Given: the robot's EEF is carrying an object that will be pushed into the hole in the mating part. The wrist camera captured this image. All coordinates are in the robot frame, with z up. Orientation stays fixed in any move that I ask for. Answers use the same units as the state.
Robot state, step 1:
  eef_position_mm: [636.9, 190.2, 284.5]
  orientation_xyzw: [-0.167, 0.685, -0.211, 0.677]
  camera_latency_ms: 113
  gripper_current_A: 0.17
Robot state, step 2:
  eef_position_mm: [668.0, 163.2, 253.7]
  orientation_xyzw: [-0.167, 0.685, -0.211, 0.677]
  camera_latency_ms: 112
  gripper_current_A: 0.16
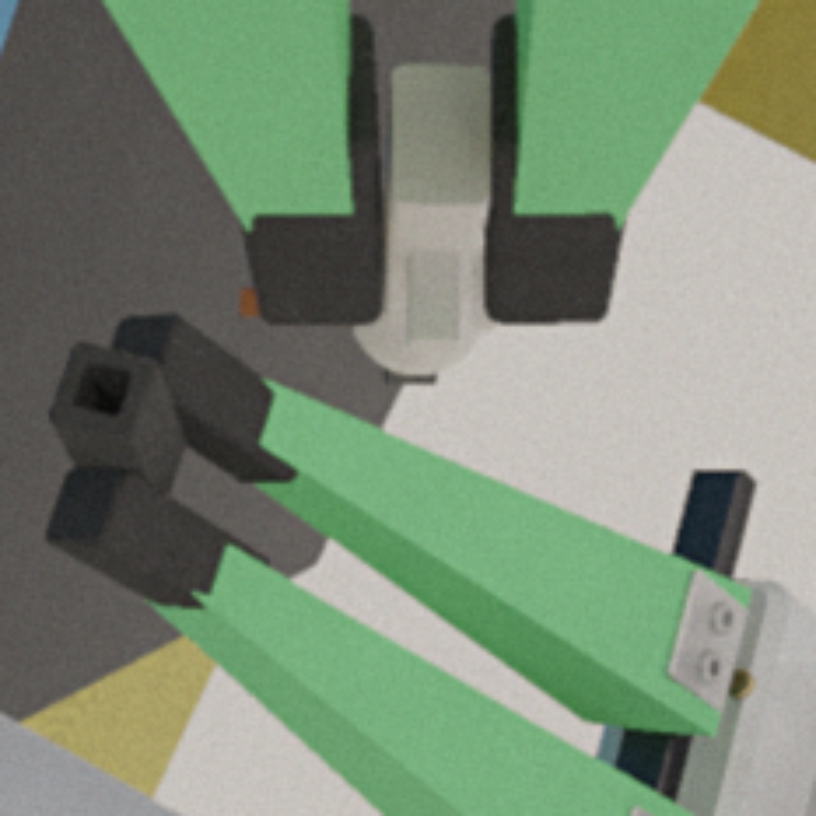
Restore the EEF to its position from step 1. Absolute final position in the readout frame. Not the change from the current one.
[636.9, 190.2, 284.5]

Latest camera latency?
112 ms
